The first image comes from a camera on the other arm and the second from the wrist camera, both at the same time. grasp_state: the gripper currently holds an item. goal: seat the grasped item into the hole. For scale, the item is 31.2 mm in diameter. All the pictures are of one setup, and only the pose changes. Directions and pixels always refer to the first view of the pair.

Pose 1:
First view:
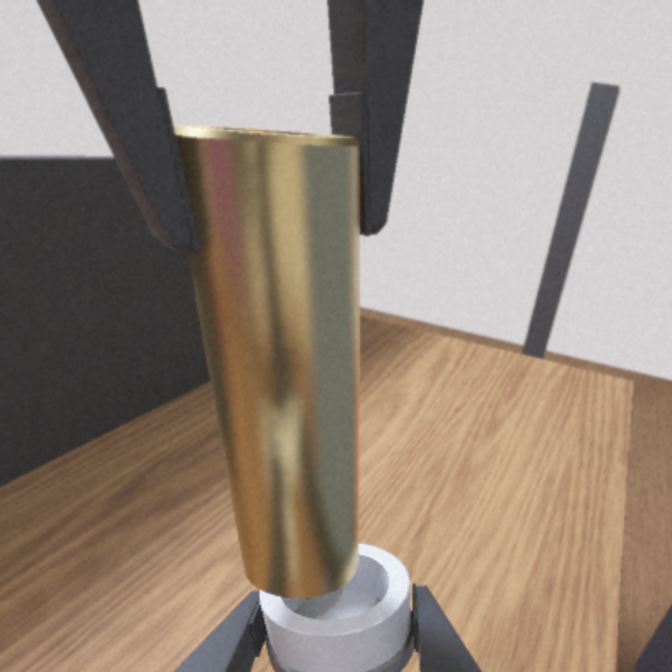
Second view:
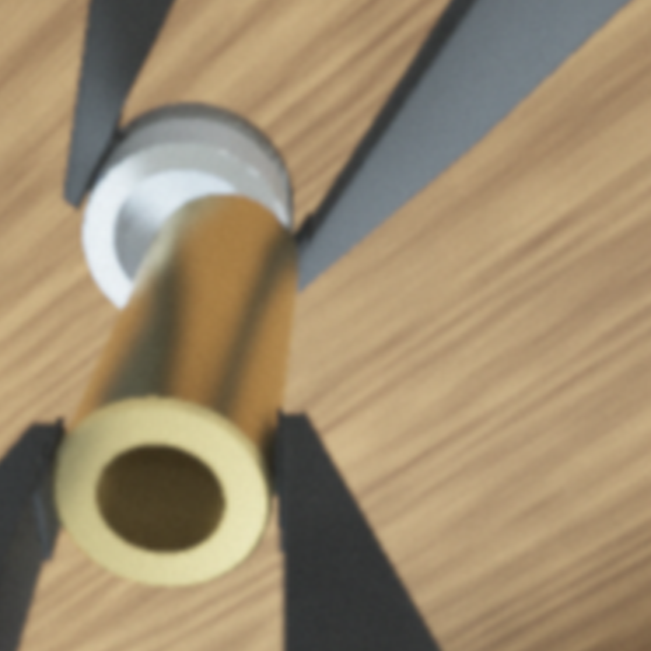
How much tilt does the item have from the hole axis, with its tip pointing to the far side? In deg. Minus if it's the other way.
3
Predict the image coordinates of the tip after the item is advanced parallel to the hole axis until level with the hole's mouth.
(307, 593)

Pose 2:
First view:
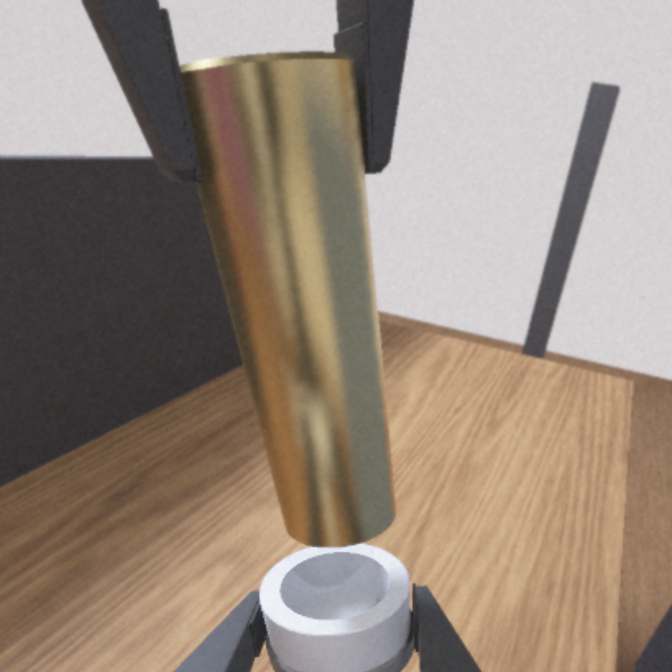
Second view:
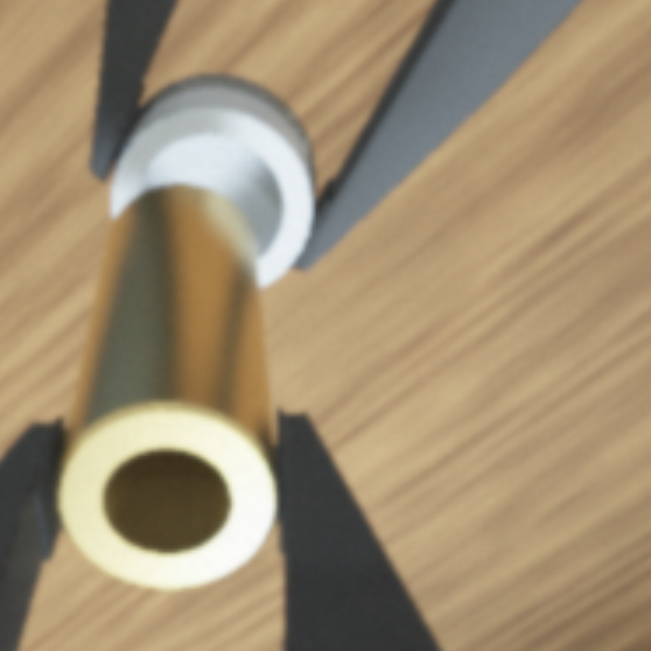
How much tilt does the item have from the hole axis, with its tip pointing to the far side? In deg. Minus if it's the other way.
1
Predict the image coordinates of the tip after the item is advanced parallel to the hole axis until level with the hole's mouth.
(347, 573)

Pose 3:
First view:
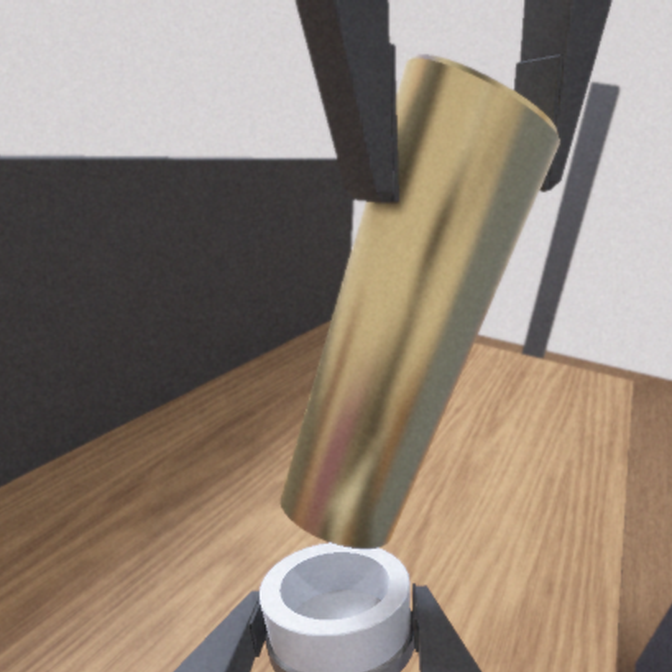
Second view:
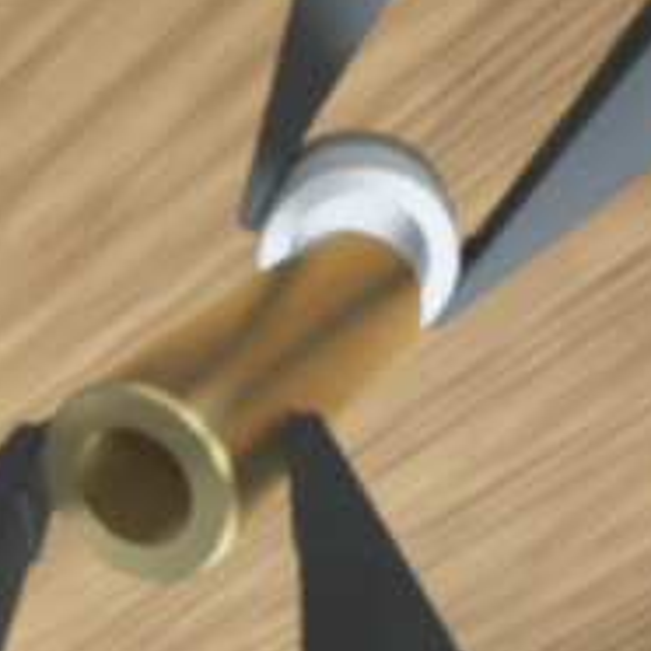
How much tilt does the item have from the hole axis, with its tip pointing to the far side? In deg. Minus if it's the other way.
-2
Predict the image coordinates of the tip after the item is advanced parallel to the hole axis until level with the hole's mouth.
(345, 582)

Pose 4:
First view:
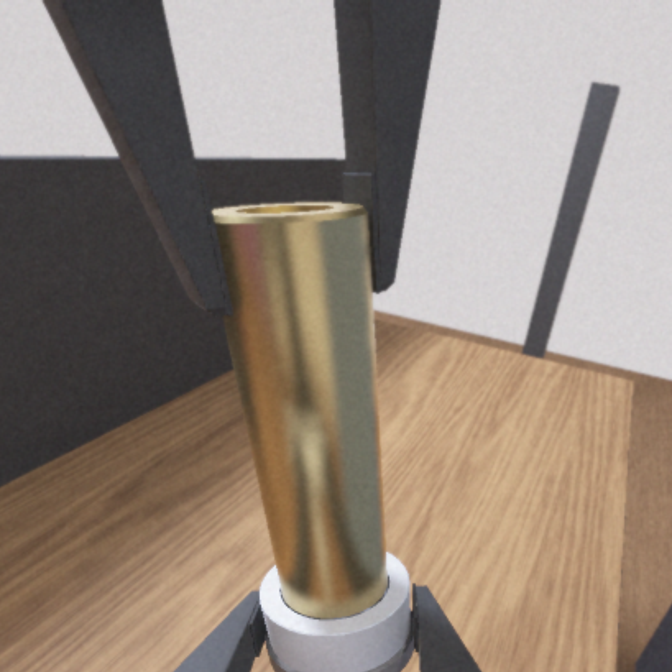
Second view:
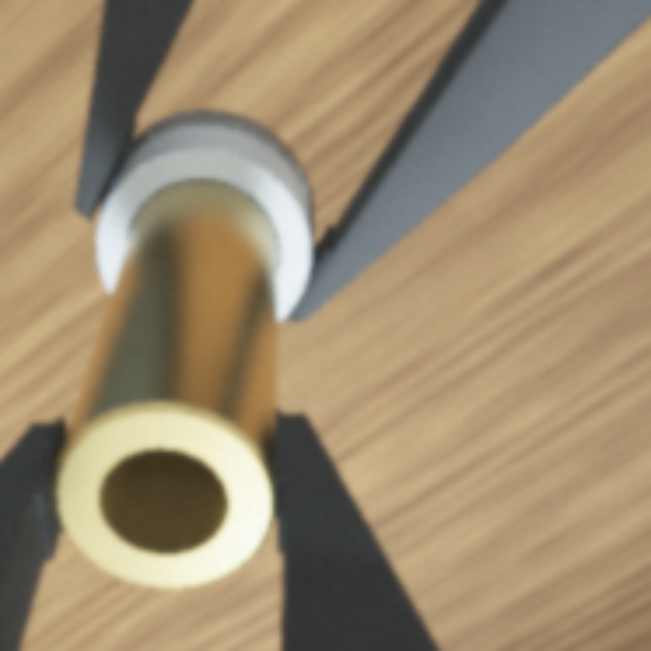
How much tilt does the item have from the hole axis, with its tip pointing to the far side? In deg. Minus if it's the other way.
0
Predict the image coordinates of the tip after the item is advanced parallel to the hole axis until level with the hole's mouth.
(335, 583)

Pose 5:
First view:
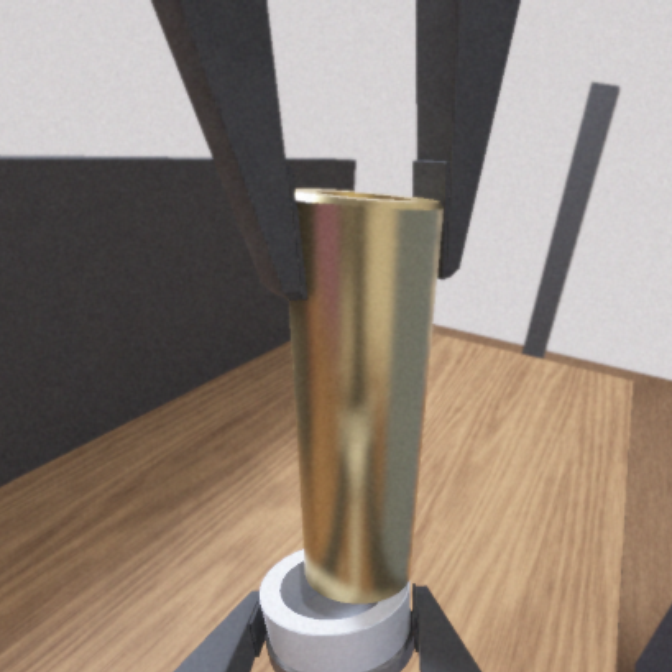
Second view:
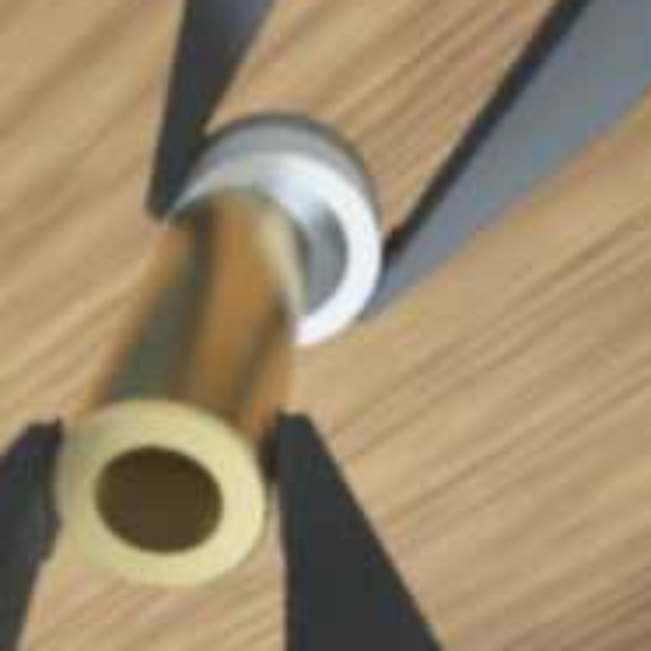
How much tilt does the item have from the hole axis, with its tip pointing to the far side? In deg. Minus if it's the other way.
0
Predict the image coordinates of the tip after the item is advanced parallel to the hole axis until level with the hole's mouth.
(358, 575)

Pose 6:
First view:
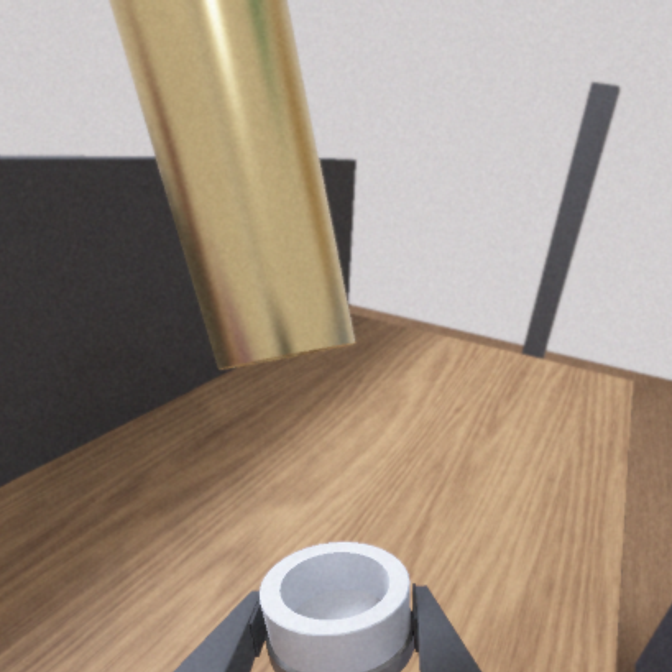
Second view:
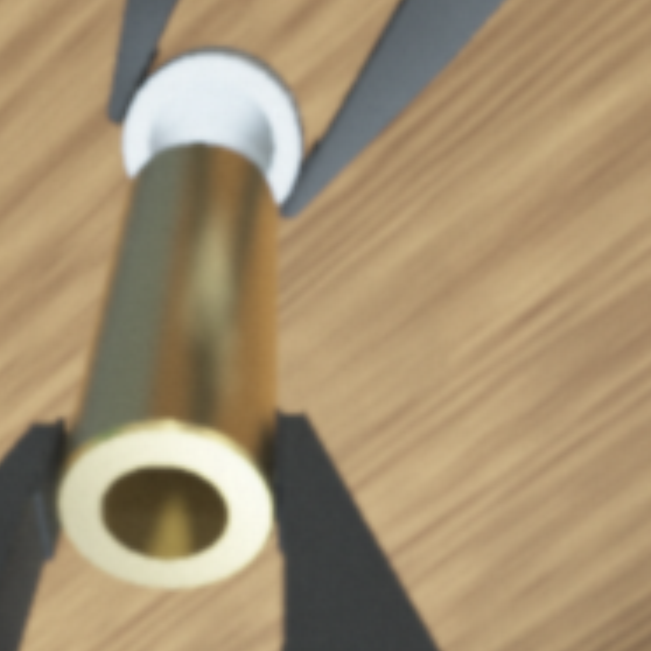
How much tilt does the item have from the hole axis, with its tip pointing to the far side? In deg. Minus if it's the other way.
-16
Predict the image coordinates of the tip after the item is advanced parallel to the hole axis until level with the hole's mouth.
(321, 576)
